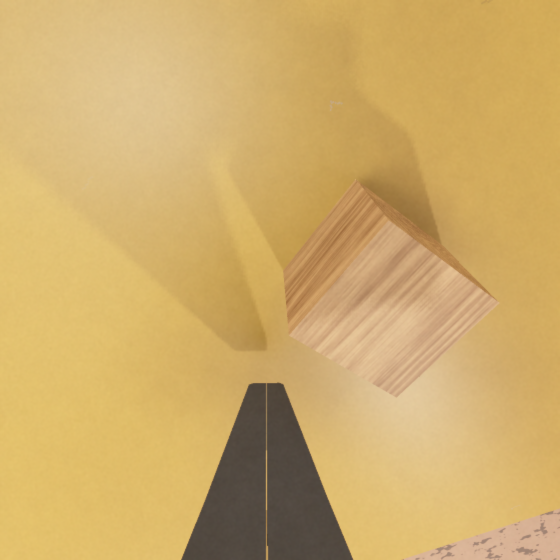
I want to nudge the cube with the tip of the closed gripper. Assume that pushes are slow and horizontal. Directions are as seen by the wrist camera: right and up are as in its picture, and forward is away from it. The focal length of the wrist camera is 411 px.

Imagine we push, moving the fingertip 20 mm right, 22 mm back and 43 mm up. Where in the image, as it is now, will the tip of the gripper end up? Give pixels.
[338, 246]

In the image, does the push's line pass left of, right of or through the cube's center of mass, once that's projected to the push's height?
Left of it

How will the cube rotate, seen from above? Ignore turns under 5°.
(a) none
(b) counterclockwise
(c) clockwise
c

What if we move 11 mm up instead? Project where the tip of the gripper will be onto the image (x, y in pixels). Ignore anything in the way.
[266, 351]

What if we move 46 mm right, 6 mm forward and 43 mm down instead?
[404, 510]
